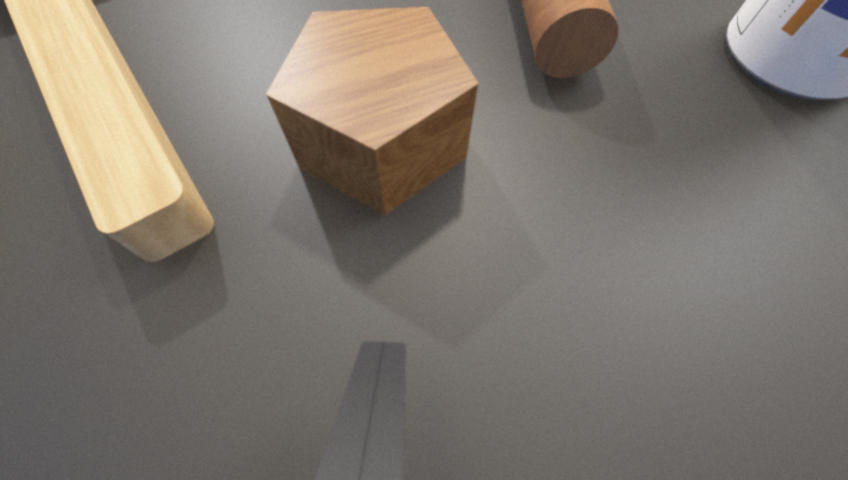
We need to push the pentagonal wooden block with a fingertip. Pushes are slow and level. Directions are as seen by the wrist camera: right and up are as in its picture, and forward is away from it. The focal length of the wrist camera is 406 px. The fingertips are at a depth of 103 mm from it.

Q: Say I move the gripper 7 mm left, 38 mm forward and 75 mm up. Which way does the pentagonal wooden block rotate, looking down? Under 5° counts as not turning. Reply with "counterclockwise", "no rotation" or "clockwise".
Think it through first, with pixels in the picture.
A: The push goes from (385, 355) to (375, 106).
In the picture, it goes mostly up.
The center of mass is at (378, 107). Projected to the push's height, it's at (374, 79).
The push's line passes through the center of mass.
Pushing up, through the center of mass, slides it with almost no turn.
Answer: no rotation
